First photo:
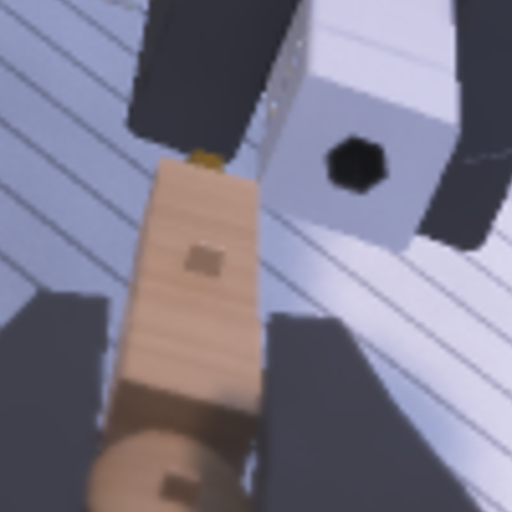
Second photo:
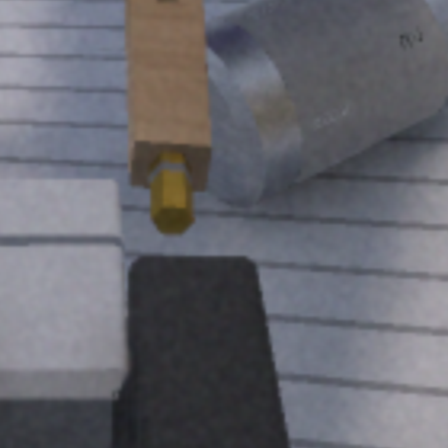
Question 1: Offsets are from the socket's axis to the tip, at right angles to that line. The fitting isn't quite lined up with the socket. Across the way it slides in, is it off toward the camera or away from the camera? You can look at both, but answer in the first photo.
toward
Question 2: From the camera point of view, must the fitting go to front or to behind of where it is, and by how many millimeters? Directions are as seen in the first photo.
To behind, 1.1 mm
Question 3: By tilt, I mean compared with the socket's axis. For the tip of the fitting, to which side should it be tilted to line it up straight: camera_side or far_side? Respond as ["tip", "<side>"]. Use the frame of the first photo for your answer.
["tip", "camera_side"]
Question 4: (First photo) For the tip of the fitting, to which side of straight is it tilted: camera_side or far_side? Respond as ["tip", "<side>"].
["tip", "far_side"]
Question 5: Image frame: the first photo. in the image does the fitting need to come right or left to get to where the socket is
right
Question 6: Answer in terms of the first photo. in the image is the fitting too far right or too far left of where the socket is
too far left
